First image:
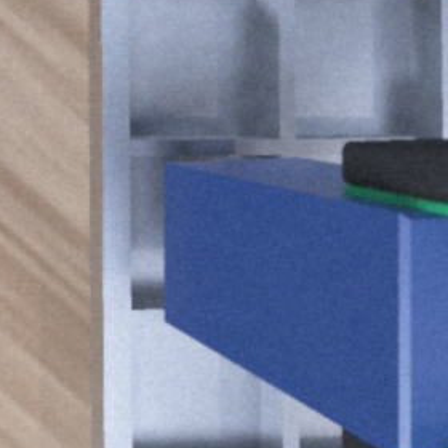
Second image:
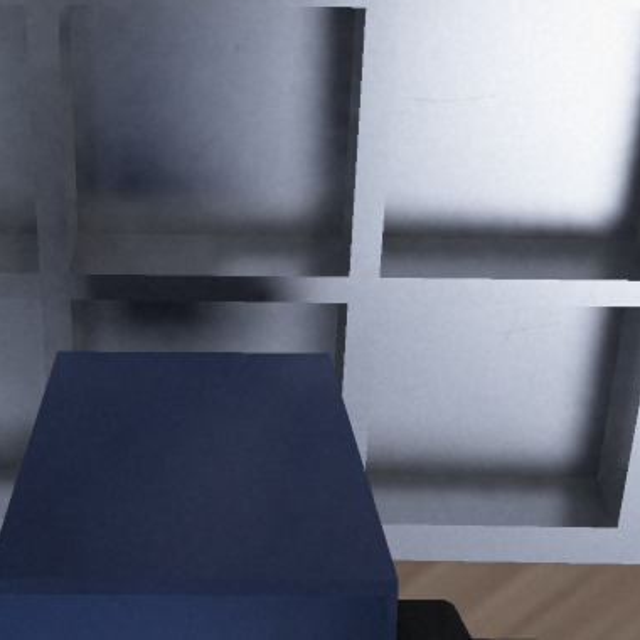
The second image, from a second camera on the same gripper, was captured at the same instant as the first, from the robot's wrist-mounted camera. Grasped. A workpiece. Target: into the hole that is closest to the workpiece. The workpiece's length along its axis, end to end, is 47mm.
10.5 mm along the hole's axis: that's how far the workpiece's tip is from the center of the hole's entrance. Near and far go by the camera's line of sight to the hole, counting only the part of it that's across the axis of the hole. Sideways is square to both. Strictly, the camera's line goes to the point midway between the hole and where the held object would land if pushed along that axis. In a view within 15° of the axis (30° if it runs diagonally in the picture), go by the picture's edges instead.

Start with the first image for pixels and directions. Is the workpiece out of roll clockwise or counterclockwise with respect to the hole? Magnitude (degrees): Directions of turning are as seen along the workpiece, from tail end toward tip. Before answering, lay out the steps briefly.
Across its tip, its midline runs from (229, 163) to (229, 309)
Matched to the hole, that would run from (229, 163) to (229, 309)
So it's rolled about 0°
Answer: 0 degrees
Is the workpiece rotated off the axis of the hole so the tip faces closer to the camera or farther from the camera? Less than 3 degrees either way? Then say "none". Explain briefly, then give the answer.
If it were straight, the workpiece would be seen about 26° from end-on
It's seen about 39° from end-on
Its tail end leans 39 - 26 = 13° farther from the camera, so its tip points closer to the camera
Answer: closer
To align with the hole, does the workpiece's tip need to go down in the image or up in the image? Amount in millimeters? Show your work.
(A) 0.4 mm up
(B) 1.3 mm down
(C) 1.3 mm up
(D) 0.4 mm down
Tip at (229, 236), hole at (205, 232)
Gap along the axis ≈ 10.5 mm
Pushed straight in, it lands at (206, 224)
Its miss has a component of 7.0 px up in the image
Scale that way ≈ 5.31 px/mm
Offset = 7.0 / 5.31 = 1.3 mm
Answer: B
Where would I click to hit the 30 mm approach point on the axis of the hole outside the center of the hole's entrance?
(285, 273)
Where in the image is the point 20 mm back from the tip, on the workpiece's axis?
(317, 265)
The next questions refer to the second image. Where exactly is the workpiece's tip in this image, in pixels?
(192, 476)
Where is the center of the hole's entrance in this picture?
(207, 416)
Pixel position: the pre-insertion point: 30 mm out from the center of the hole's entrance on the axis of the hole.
(204, 616)
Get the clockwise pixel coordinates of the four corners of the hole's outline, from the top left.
(70, 299), (347, 303), (334, 523), (80, 519)
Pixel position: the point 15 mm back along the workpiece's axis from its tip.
(192, 545)
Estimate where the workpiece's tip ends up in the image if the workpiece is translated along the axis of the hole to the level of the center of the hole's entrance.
(194, 415)
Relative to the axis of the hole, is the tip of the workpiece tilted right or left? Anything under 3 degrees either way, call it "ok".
ok
